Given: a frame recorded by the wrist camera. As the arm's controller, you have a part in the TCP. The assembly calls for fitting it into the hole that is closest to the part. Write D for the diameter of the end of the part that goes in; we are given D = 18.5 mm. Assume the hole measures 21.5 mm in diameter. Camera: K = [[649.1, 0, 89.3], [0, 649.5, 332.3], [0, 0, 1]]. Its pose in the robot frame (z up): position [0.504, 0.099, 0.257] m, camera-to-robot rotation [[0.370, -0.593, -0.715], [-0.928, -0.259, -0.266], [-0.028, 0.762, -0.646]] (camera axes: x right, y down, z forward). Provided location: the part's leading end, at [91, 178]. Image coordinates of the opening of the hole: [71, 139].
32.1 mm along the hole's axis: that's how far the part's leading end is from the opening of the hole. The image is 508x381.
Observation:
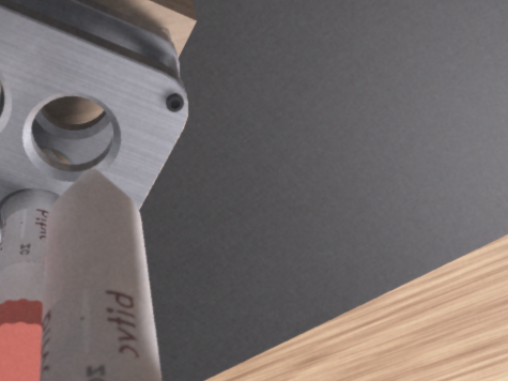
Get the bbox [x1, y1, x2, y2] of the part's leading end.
[81, 168, 102, 187]
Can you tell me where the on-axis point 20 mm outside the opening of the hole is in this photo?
[70, 182]
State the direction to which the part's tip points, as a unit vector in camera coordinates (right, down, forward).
[-0.02, -0.72, 0.70]
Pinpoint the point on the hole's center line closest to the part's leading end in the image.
[69, 213]
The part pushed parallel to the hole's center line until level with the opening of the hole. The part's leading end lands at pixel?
[91, 106]
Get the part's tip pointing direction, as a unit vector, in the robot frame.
[-0.08, 0.02, -1.00]
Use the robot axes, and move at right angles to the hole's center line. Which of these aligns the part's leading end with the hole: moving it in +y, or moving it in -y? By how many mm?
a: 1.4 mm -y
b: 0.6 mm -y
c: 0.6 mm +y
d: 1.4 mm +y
d
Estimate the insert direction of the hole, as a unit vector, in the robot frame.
[-0.07, 0.00, -1.00]
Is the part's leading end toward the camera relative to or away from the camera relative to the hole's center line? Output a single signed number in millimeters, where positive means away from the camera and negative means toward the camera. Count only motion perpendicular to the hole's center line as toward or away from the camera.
-9.1
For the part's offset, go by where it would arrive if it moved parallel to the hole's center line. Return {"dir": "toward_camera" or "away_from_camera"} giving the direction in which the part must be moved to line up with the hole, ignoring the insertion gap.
{"dir": "away_from_camera"}
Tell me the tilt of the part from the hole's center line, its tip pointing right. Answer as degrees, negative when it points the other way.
-1.2
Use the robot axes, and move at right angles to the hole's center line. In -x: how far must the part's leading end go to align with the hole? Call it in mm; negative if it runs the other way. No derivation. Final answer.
+10.2
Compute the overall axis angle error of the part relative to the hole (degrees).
1.2°
